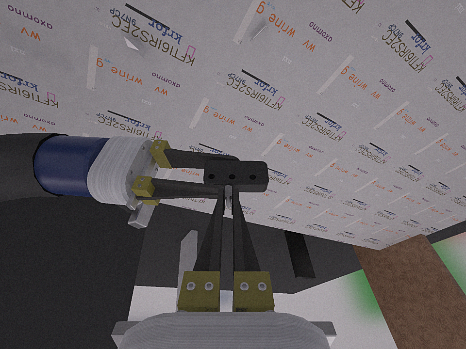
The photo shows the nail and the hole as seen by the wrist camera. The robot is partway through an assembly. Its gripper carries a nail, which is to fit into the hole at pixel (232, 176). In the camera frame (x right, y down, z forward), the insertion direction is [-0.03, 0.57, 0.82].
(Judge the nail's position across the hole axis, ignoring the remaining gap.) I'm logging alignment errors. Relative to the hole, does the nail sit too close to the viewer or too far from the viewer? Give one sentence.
It sits too close to the viewer.

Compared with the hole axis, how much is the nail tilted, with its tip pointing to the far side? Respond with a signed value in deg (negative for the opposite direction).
2
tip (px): (229, 208)
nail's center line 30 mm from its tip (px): (227, 193)
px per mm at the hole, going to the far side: 0.8
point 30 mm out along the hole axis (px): (232, 158)
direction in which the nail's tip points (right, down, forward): [0.00, 0.53, 0.85]
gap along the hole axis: 0.2 mm
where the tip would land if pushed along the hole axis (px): (229, 208)
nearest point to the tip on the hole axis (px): (232, 176)
